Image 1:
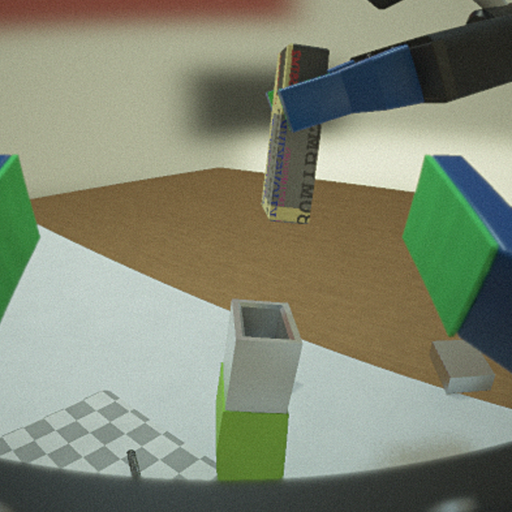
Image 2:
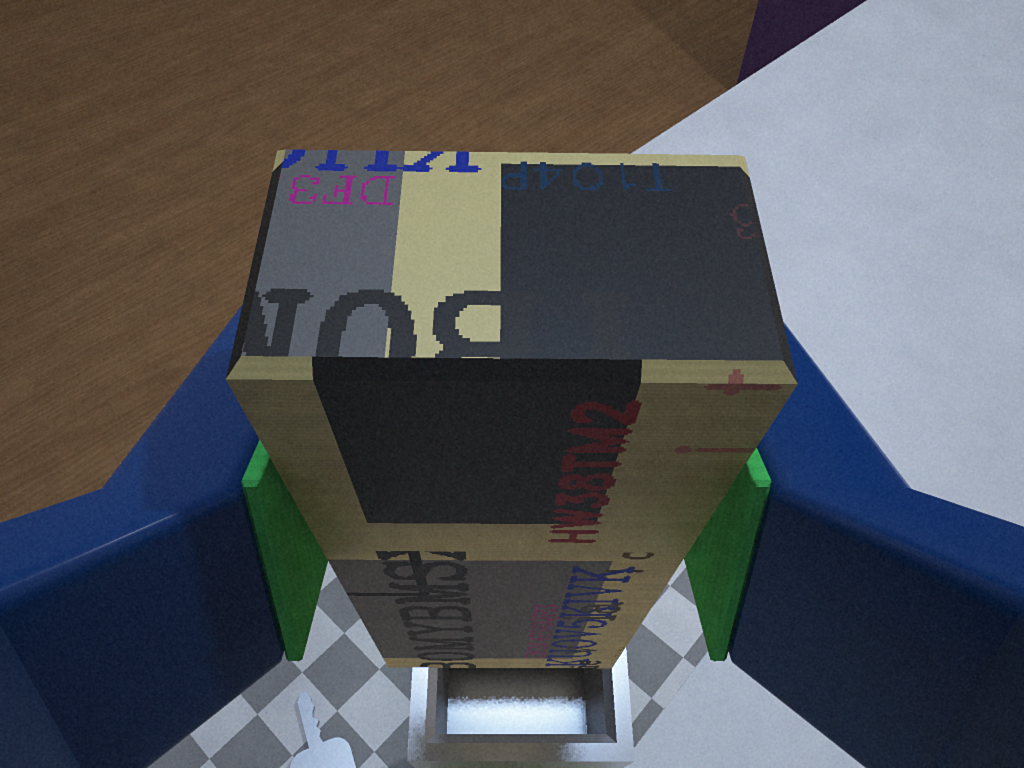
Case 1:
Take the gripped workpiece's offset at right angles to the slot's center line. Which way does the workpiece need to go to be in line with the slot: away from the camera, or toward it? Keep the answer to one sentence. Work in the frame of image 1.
It needs to go away from the camera.

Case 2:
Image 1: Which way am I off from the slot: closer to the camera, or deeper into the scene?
Closer to the camera.

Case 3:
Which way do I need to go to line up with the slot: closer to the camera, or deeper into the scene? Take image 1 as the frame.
Deeper into the scene.

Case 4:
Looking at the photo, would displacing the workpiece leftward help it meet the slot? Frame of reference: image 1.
Yes

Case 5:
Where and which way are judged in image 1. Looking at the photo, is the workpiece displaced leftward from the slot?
No
